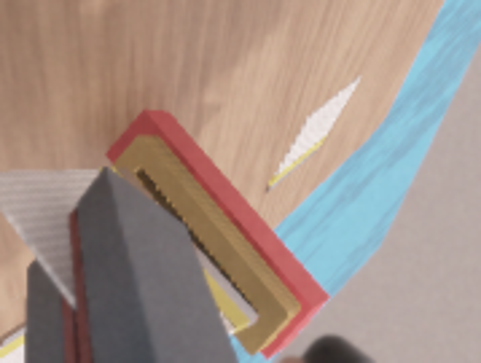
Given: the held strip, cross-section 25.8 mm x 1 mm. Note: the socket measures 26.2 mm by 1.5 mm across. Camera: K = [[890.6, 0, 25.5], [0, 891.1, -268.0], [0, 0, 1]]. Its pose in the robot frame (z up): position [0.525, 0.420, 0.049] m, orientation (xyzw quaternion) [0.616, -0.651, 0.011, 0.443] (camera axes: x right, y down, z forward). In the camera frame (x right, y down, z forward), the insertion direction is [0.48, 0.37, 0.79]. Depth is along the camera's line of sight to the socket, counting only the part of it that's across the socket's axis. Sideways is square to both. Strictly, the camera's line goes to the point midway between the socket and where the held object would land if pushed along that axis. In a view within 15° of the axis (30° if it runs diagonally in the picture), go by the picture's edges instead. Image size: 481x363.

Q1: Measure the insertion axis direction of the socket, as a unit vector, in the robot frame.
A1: [-0.67, -0.74, 0.00]

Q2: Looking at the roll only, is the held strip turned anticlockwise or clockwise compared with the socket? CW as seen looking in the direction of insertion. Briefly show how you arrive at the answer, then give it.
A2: Across its tip, its midline runs from (124, 170) to (256, 319)
Matched to the socket, that would run from (127, 166) to (252, 323)
So it's rolled about 4° anticlockwise
=> anticlockwise

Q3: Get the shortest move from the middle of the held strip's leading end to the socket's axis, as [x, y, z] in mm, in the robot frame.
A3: [-3.5, 3.1, -2.7]

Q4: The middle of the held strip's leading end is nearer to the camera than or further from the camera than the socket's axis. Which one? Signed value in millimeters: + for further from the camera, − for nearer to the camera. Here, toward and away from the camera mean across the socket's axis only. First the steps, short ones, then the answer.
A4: Tip at (186, 240), socket at (191, 238)
Gap along the axis ≈ 17.0 mm
Pushed straight in, it lands at (222, 231)
Its miss has a component of 32.1 px nearer to the camera
Scale that way ≈ 5.92 px/mm
Offset = 32.1 / 5.92 = 5.4 mm
=> -5.4

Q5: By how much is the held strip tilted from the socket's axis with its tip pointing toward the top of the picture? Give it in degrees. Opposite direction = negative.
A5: -1
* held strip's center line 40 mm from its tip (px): (56, 267)
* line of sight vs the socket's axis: 20°
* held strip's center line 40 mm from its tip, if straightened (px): (59, 271)
